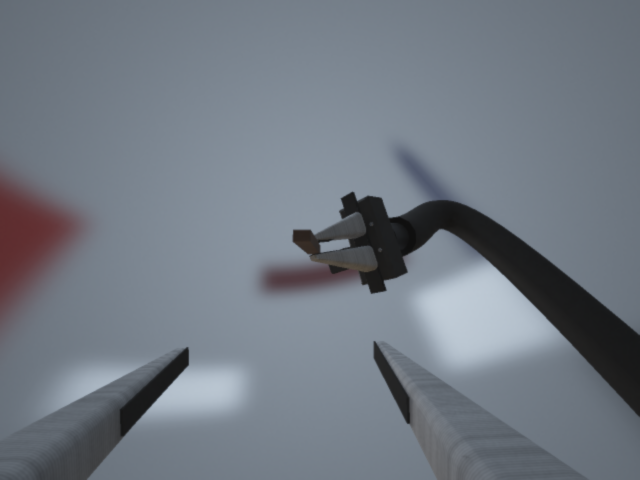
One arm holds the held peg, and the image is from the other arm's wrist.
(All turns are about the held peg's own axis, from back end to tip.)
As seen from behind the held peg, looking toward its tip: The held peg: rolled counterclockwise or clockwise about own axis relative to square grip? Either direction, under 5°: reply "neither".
counterclockwise
